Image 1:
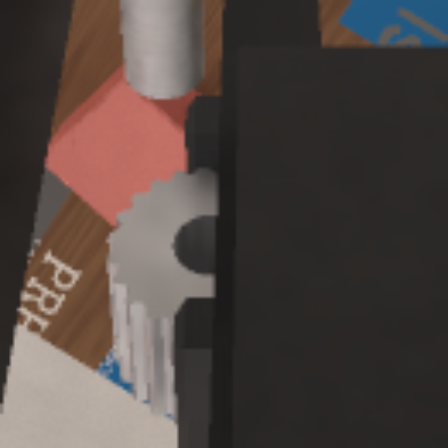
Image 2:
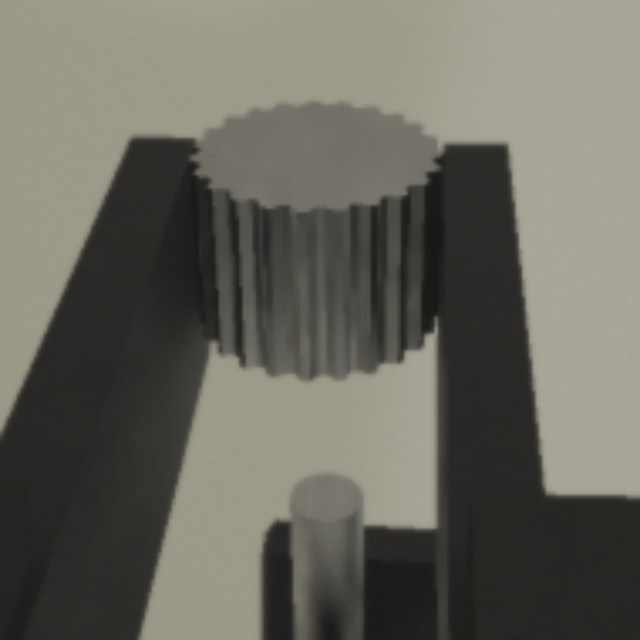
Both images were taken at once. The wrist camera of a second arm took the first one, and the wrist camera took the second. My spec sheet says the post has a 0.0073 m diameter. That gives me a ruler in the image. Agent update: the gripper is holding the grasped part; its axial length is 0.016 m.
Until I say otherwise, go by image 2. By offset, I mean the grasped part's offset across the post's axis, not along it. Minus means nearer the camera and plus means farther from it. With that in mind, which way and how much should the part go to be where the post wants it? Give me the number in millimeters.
+3.7 mm
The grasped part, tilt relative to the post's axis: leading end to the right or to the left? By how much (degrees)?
0°
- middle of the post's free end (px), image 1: (165, 70)
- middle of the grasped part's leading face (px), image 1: (210, 244)
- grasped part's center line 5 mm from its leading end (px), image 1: (211, 276)
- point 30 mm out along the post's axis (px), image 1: (175, 282)
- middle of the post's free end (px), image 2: (326, 496)
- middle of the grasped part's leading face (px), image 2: (319, 312)
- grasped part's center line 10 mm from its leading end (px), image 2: (317, 212)
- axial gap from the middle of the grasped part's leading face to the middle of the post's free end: 24.1 mm
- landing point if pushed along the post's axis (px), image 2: (323, 522)
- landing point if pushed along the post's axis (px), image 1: (205, 69)
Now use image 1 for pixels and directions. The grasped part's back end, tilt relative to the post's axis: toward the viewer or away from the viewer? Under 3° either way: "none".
none
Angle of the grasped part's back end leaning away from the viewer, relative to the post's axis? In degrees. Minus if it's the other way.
0
